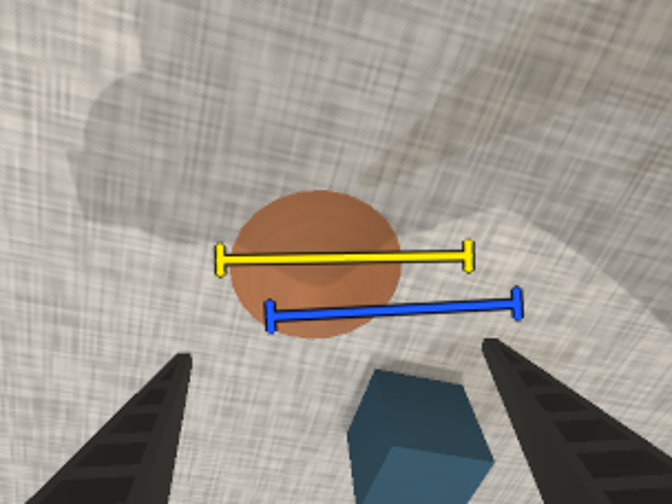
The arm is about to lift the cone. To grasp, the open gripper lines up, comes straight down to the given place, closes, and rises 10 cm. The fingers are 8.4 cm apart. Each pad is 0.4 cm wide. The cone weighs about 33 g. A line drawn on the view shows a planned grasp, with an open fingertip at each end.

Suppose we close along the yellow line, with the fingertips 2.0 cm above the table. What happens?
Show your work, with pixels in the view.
Open fingertips: [220, 260] and [468, 255]
Way in: clear.
Between the pads: nothing. They close 0.3 cm short of it.
Answer: The fingers miss it, and close on air.
